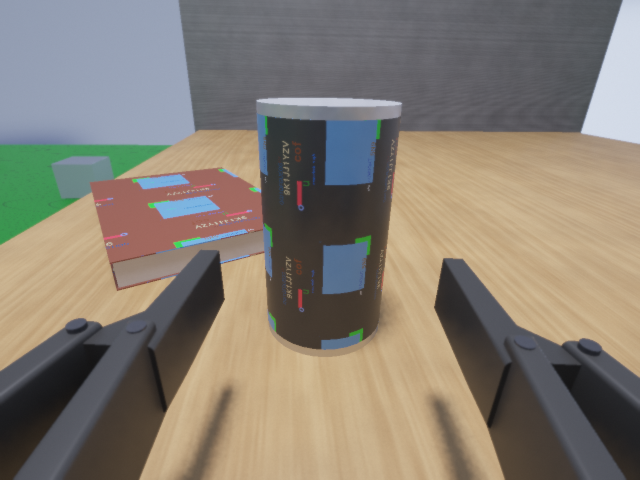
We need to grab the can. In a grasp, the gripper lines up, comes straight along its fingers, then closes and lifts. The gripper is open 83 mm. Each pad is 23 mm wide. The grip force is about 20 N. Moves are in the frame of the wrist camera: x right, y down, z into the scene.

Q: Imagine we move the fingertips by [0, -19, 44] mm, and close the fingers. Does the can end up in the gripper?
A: Yes

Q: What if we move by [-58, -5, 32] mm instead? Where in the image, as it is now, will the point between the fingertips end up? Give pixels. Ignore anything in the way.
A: [206, 262]

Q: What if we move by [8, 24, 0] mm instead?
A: [350, 341]

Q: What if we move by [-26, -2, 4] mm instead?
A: [261, 272]

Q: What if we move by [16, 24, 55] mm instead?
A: [355, 313]
